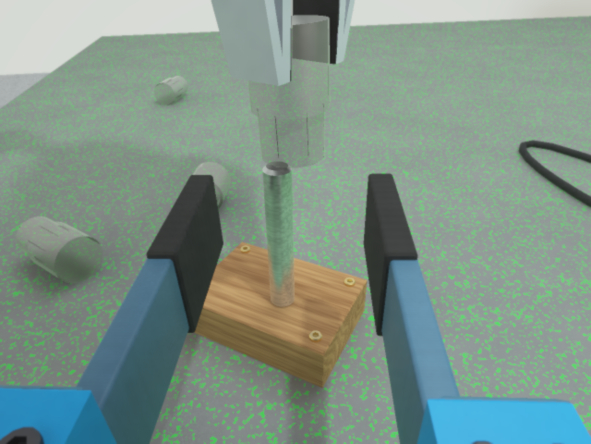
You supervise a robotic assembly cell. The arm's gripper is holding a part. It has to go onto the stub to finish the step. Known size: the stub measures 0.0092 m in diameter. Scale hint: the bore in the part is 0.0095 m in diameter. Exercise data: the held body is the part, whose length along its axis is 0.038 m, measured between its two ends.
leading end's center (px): (293, 155)
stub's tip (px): (277, 165)
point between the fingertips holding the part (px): (291, 68)
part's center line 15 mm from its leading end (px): (290, 107)
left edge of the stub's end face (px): (265, 166)
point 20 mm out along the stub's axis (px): (274, 101)
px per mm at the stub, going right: 3.2
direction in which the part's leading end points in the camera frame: [0.05, 0.85, 0.52]
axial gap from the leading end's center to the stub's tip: 2.6 mm
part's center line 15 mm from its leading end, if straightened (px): (292, 107)
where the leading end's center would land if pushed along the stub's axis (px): (293, 163)
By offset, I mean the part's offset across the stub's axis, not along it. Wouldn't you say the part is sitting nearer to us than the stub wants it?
No
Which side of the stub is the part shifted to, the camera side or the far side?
The far side, 1.5 mm.
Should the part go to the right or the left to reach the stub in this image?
The left
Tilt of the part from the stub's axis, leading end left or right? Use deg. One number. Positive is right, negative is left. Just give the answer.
2.2
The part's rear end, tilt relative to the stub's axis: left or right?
left
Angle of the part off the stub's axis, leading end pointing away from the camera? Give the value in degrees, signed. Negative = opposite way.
-0.8
